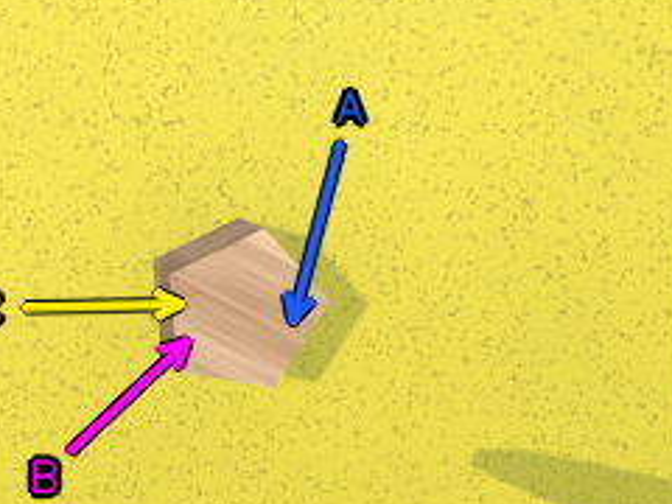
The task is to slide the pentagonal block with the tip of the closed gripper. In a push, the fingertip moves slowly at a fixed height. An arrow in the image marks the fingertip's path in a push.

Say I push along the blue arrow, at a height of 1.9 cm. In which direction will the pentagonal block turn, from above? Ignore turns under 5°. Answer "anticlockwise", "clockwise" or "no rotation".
clockwise
